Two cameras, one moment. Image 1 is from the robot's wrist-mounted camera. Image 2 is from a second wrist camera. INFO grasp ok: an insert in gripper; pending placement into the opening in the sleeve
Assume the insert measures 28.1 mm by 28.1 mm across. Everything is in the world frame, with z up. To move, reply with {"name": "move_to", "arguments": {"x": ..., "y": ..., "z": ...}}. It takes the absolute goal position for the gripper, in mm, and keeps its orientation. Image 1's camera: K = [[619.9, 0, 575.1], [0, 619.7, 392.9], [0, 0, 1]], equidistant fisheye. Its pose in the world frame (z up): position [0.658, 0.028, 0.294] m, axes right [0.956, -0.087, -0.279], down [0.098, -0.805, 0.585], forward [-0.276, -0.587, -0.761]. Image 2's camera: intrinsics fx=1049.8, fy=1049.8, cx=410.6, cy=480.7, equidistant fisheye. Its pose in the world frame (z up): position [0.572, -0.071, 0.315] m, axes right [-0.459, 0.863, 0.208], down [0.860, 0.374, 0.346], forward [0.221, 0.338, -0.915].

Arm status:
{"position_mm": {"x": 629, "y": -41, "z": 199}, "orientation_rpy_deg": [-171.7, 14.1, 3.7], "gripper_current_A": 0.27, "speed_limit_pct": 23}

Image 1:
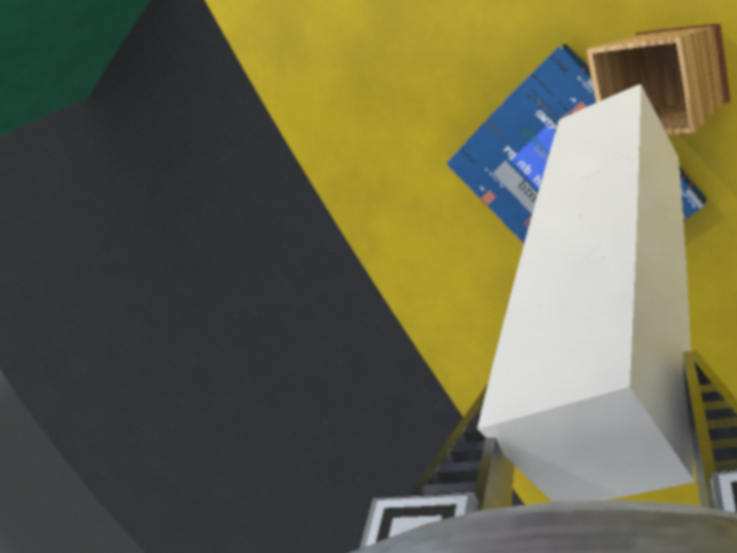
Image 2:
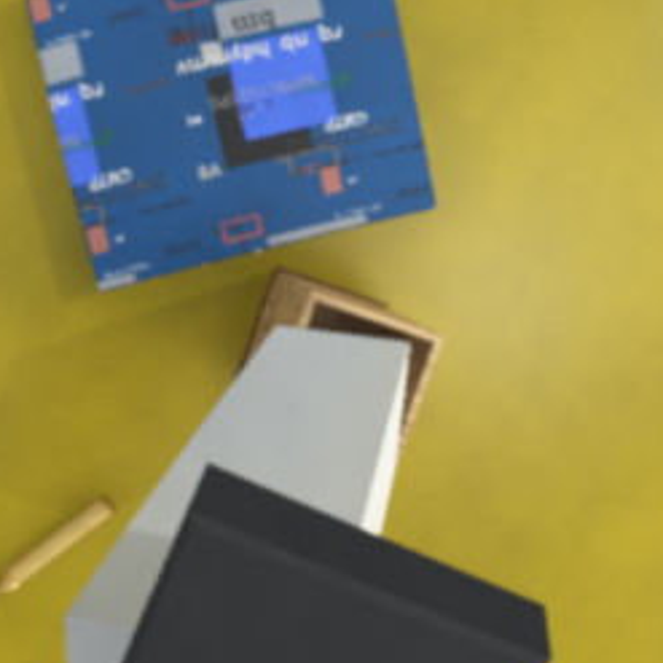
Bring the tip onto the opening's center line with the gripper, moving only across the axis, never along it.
{"name": "move_to", "arguments": {"x": 627, "y": -31, "z": 199}}
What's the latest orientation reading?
[-171.7, 14.1, 3.7]
